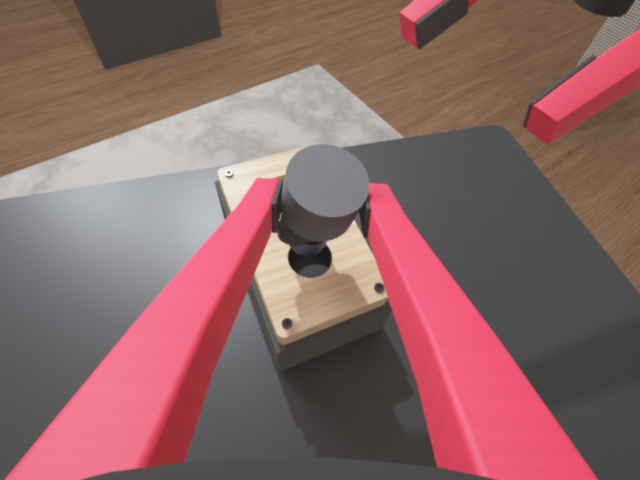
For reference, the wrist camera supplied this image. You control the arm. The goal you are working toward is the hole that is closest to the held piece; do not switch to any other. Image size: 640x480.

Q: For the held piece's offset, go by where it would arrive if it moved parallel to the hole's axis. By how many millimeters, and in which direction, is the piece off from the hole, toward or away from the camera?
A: 4.2 mm away from the camera

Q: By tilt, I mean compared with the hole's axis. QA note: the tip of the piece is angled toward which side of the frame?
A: Left

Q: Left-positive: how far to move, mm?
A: -3.0 mm

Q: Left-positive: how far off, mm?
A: 3.0 mm

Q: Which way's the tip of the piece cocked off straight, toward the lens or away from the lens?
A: Away

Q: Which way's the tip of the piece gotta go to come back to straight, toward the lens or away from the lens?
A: Toward

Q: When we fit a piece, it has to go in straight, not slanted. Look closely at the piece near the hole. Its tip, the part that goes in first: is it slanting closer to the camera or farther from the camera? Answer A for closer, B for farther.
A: B
